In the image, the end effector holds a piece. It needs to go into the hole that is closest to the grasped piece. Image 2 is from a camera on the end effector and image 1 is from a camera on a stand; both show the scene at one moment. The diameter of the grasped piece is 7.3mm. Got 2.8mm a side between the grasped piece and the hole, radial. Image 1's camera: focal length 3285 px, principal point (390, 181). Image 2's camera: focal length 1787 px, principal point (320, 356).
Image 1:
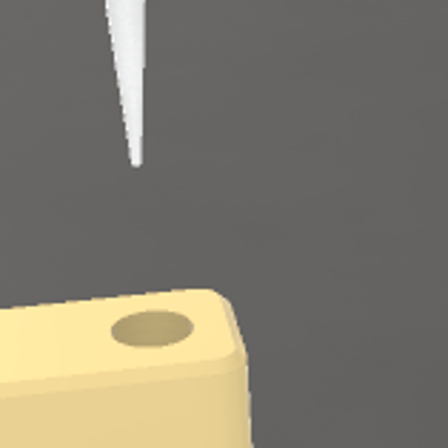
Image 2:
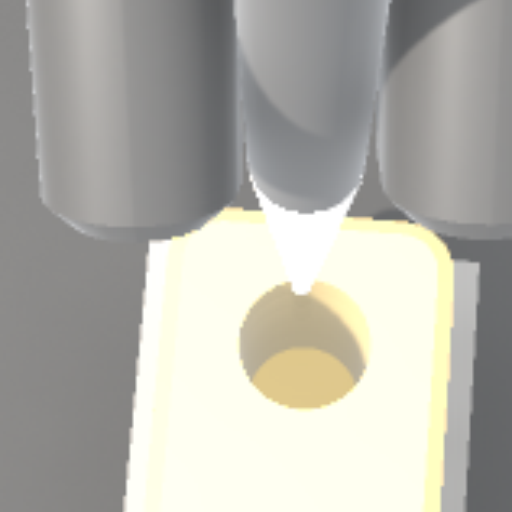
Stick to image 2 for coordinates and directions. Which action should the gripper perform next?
It's lined up and straight, so push it straight in.
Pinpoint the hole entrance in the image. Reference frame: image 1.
(152, 328)
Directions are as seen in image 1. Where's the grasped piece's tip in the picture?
(136, 163)
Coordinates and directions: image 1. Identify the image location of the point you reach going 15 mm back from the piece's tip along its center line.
(130, 73)
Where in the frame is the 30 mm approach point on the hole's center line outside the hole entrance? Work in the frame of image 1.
(140, 153)
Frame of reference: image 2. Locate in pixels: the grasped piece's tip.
(302, 285)
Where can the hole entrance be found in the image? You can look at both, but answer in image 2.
(304, 344)
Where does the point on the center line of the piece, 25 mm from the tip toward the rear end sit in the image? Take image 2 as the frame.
(304, 205)
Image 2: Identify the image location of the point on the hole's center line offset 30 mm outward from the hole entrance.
(306, 273)
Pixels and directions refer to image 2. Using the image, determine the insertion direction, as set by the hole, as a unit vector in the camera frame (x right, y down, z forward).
[-0.01, 0.18, 0.98]
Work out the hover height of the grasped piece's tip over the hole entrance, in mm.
28.2
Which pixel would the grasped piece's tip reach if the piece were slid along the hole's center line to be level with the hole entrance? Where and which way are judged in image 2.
(300, 350)
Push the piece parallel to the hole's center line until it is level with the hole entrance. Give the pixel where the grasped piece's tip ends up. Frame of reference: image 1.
(147, 328)
